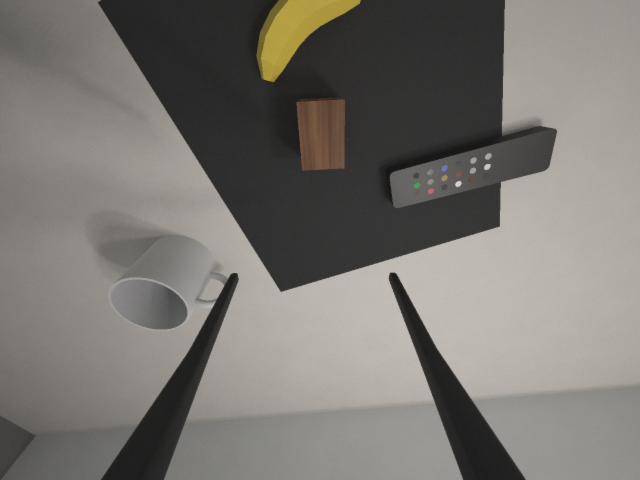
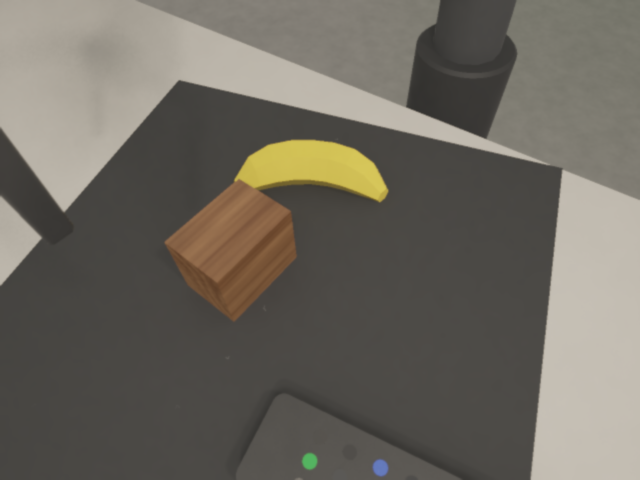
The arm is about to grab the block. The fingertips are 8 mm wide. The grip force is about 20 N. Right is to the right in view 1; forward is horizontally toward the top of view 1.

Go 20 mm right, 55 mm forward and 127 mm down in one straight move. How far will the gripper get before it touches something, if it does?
All the way
